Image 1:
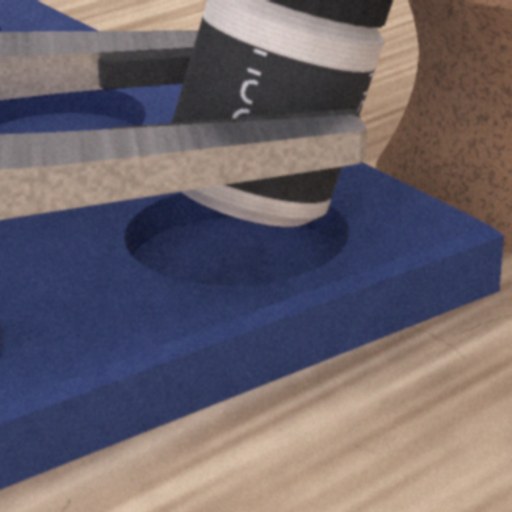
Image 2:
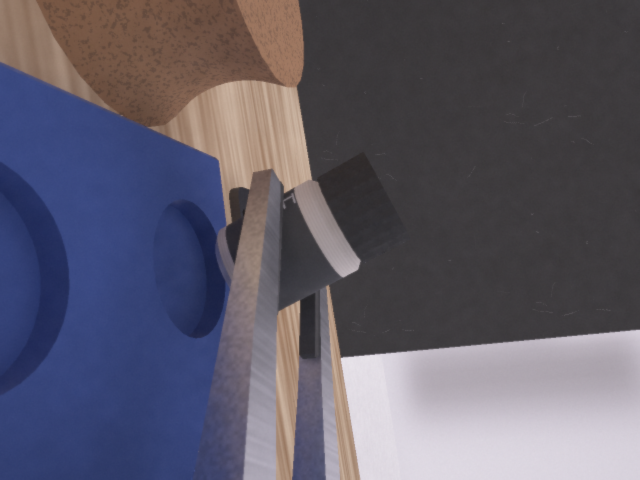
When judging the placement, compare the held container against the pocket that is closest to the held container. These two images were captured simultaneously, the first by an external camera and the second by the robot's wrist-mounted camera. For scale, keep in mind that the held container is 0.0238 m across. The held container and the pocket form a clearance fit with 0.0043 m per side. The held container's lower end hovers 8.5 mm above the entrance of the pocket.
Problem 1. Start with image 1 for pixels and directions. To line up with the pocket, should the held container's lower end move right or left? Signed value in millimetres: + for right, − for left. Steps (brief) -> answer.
Leading end at (240,197), pocket at (236,231)
Gap along the axis ≈ 8.5 mm
Pushed straight in, it lands at (241,252)
Its miss has a component of 4.9 px right
Scale that way ≈ 7.03 px/mm
Offset = 4.9 / 7.03 = 0.7 mm
Answer: -0.7
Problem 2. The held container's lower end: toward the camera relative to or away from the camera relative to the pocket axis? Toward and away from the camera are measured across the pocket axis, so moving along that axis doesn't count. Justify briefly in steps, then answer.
Image 1: leading end at (240,197), pocket at (236,231)
Image 2: leading end at (239,275), pocket at (193,267)
Let g be the gap along the axis, d the offset away from image 1's camera, and s the offset to the right in image 1
s ≈ 0.7 mm
In image 1 it looks 4.7 mm out along the axis: 0.9 g + 0.45 d = 4.7
In image 2 it looks 10.2 mm out along the axis: 0.88 g - 0.38 d + 0.3 s = 10.2
Solving: g = 8.5 mm, d = -6.6 mm
Answer: toward
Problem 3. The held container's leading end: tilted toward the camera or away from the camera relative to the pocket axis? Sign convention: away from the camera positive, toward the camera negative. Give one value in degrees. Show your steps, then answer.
If it were straight, the held container would be seen about 65° from end-on
It's seen about 74° from end-on
Its tail end leans 74 - 65 = 9° away from the camera, so its leading end points toward the camera
Answer: -9
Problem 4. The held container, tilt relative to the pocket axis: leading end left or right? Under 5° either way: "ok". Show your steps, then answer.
Leading end at (240,197)
20 mm back along its center line: (283,57)
If it were straight, that would be at (237,58)
The difference has a component of 47.4 px right
At about 7.62 px/mm, that's 47.4 / 7.62 = 6.2 mm
Its tail end leans asin(6.2 / 20) = 18° that way, so its leading end points left
Answer: left
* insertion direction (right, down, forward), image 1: [0.04, 0.87, 0.50]
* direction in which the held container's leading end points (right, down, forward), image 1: [-0.27, 0.89, 0.36]
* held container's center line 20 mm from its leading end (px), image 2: (311,236)
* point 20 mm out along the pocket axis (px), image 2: (273,255)
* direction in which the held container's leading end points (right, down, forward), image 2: [-0.87, 0.47, 0.15]
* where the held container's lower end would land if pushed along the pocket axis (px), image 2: (207,280)
